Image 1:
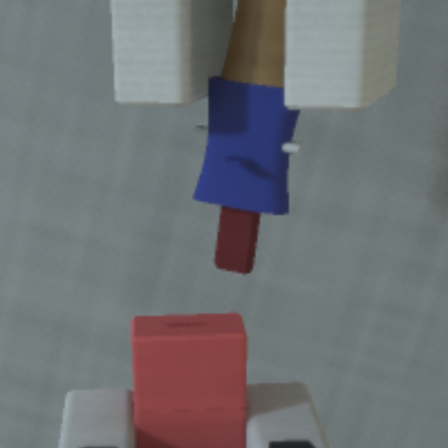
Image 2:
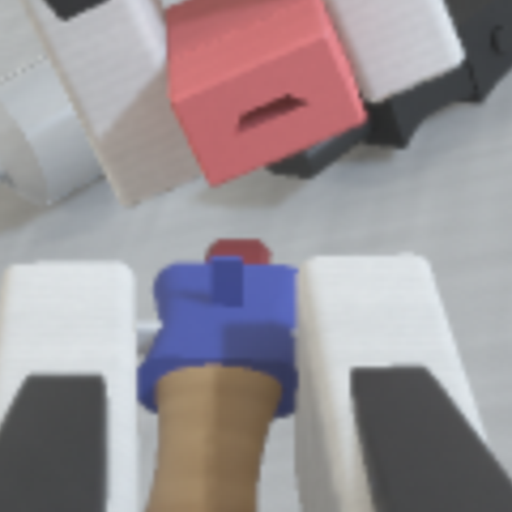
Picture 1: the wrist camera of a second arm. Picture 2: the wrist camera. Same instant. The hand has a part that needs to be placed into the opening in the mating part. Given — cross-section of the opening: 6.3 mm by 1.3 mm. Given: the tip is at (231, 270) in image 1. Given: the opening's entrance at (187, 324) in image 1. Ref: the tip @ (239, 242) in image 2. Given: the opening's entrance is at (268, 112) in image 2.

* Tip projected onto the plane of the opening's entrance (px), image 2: (237, 221)
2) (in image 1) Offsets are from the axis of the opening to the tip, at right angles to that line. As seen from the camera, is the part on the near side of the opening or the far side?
far
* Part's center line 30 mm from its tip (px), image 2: (209, 457)
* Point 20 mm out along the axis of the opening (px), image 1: (184, 146)
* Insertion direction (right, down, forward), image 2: [0.01, -0.45, 0.89]
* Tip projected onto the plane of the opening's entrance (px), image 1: (231, 303)
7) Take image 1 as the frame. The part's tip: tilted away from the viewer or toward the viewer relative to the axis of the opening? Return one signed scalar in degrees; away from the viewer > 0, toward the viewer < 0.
-1
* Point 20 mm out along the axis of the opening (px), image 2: (286, 212)
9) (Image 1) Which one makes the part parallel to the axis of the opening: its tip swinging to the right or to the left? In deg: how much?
Right, 7°
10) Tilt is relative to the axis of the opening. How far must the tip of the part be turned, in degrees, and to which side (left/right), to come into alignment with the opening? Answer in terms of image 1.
7 degrees, right
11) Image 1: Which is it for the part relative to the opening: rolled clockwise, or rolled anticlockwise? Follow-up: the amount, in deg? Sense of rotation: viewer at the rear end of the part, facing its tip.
Clockwise, 23°
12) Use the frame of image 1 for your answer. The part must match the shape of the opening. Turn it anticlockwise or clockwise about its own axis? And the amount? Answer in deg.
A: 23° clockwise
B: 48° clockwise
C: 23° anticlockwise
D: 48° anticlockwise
C
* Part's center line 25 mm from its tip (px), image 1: (261, 49)
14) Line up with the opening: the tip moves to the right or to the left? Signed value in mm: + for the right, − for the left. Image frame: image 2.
3.6
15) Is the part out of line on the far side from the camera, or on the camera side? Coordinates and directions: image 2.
On the far side from the camera, 8.4 mm.
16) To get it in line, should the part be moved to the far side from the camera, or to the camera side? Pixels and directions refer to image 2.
To the camera side, 8.4 mm.
